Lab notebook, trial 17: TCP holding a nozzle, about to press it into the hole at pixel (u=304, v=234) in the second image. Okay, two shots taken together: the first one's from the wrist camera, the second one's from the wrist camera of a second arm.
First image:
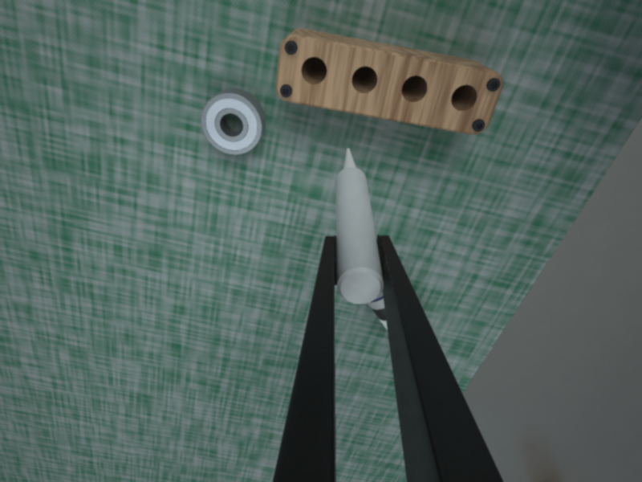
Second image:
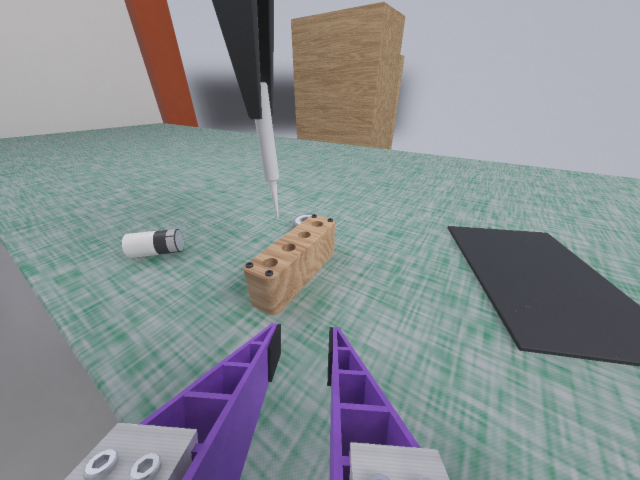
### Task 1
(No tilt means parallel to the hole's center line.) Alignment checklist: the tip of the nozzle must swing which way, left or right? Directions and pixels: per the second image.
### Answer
left
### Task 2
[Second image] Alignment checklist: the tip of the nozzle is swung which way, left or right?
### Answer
right
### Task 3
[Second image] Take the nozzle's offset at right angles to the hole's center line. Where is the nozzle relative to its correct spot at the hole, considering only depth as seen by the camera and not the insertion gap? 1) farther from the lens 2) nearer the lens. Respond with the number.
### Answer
1
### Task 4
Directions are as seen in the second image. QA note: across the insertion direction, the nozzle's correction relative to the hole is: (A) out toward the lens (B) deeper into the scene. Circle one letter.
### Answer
A
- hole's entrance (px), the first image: [364, 80]
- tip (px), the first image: [348, 149]
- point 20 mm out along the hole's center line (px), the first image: [366, 88]
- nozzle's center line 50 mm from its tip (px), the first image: [352, 193]
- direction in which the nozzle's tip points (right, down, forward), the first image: [0.03, -0.54, 0.84]
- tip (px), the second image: [277, 216]
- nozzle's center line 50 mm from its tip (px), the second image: [269, 165]
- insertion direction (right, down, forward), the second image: [0.01, 0.85, 0.53]
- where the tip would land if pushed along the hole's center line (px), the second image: [278, 225]
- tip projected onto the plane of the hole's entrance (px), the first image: [347, 143]
